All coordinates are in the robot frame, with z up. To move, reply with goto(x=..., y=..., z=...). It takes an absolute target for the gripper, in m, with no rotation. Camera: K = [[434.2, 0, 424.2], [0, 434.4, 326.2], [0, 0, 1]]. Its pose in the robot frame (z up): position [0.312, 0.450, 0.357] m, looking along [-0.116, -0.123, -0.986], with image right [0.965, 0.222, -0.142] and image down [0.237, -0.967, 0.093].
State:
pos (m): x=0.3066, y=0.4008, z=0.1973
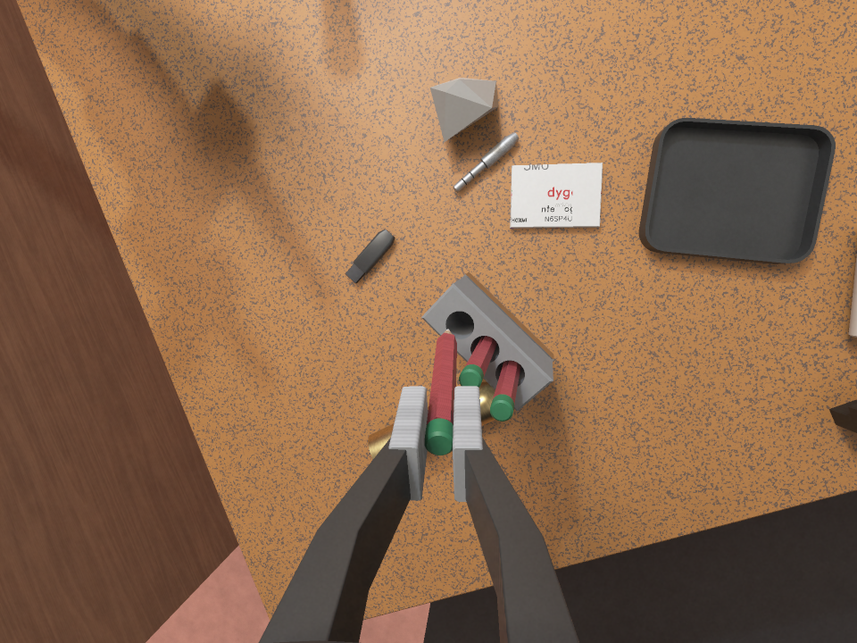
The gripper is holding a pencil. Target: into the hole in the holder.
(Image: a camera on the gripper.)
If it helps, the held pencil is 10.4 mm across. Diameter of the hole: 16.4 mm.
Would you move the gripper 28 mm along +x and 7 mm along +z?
goto(x=0.3346, y=0.4008, z=0.2043)
